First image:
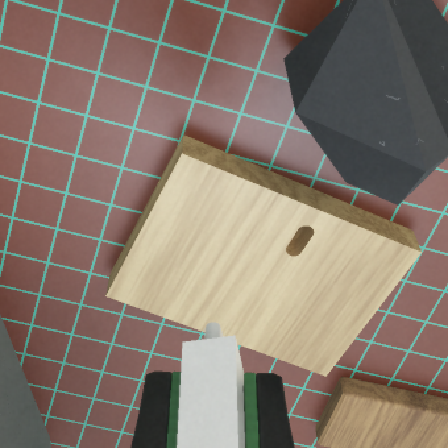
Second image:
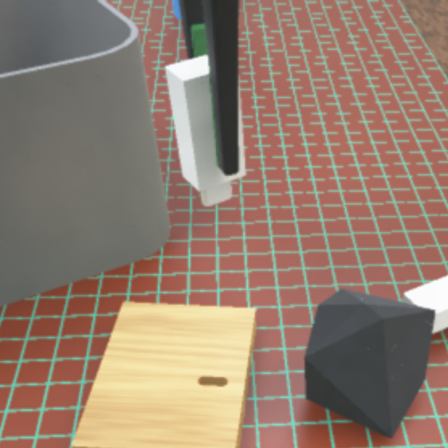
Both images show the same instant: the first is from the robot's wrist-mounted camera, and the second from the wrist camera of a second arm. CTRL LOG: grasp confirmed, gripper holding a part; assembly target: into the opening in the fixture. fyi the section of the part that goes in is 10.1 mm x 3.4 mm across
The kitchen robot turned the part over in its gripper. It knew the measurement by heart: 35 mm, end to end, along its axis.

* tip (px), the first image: (215, 338)
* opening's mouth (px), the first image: (299, 241)
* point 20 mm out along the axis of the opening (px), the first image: (307, 288)
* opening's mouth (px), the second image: (212, 381)
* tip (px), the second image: (217, 200)
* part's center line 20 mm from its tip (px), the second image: (208, 130)
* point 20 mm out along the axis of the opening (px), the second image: (207, 338)
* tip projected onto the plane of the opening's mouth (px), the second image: (228, 331)
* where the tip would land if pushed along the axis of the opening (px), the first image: (216, 200)
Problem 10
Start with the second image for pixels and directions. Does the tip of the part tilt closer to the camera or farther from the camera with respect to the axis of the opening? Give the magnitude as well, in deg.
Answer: 0 deg
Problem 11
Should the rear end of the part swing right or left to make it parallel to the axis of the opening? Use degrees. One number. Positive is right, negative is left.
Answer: 2
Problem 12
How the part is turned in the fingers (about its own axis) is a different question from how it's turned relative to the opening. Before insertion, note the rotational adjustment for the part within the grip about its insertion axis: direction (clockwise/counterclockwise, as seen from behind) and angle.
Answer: Clockwise, 11°
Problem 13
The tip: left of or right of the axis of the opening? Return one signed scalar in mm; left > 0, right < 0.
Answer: -7.7
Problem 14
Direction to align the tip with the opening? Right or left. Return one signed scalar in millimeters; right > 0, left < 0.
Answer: -7.7
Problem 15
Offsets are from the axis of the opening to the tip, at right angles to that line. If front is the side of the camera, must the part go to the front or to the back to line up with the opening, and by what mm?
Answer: To the front, 26.6 mm.
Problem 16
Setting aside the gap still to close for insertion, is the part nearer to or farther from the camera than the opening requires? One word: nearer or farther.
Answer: farther
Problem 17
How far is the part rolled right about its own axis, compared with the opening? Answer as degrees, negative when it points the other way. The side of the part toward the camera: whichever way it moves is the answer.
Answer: 36
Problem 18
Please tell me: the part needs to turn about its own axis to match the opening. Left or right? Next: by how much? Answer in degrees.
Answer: 36 deg left
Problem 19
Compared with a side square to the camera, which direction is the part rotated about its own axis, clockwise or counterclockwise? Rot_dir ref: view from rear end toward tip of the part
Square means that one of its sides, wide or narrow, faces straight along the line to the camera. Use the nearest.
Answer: counterclockwise
